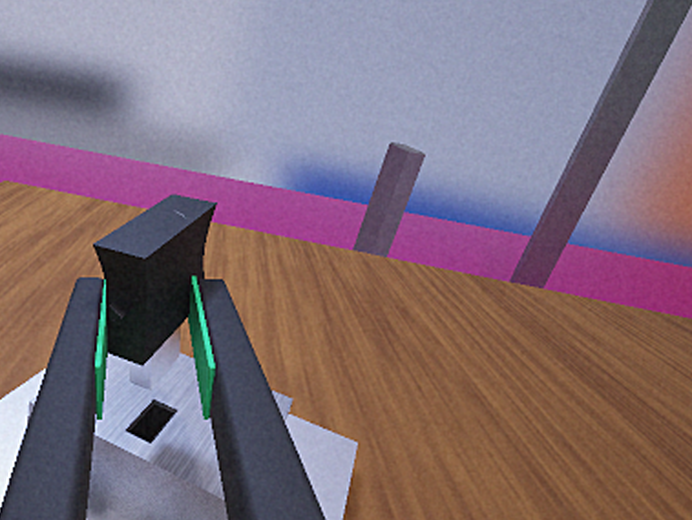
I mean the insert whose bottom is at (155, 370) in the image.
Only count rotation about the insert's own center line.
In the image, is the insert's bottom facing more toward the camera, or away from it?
away
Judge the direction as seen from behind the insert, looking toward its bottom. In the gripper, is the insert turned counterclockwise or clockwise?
clockwise
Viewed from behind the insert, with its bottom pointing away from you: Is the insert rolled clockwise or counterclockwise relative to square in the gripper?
clockwise
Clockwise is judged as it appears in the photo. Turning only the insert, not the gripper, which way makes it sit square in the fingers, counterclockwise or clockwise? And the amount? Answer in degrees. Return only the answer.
30° counterclockwise
